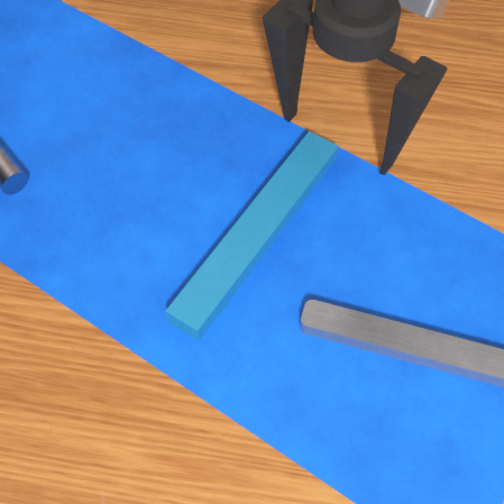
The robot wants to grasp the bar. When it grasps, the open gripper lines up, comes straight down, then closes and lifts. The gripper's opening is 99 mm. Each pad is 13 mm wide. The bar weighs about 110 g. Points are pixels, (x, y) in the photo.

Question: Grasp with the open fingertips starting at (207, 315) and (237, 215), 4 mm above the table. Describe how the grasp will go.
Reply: A finger hits the bar on the way in.
